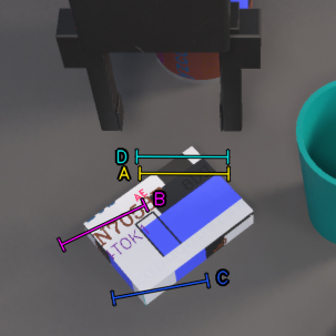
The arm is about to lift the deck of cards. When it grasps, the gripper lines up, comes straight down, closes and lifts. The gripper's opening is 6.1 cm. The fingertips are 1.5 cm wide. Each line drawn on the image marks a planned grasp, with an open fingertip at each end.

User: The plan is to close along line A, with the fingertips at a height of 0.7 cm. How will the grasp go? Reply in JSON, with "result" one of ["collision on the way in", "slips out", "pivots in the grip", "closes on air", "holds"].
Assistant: {"result": "slips out"}
